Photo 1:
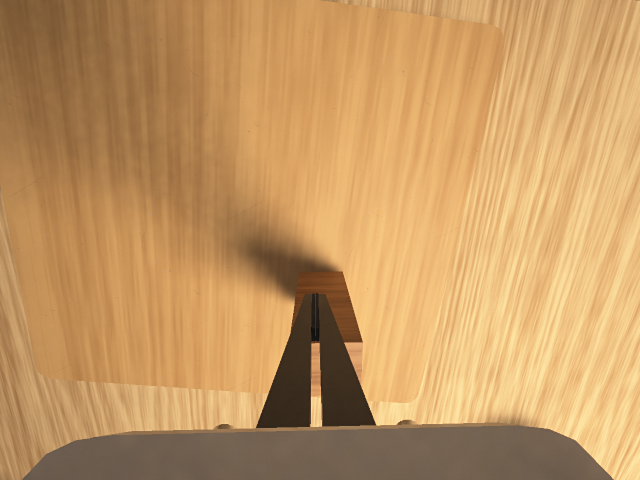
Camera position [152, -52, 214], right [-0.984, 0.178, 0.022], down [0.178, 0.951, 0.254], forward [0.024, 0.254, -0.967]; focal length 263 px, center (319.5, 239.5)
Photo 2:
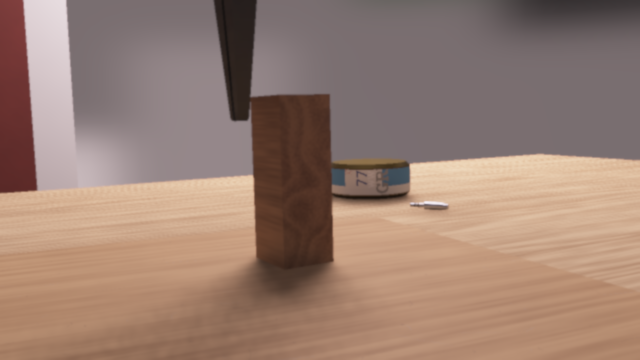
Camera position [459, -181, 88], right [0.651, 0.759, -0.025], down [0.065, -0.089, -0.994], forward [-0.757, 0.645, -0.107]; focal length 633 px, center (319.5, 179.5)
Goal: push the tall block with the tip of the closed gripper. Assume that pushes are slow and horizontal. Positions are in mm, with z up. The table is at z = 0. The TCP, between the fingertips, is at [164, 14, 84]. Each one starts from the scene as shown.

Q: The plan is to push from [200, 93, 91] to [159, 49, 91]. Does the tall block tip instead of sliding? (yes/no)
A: yes

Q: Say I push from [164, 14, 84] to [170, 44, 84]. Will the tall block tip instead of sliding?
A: Yes

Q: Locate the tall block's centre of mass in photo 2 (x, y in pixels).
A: [291, 178]

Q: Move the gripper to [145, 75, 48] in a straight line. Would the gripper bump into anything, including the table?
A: Yes
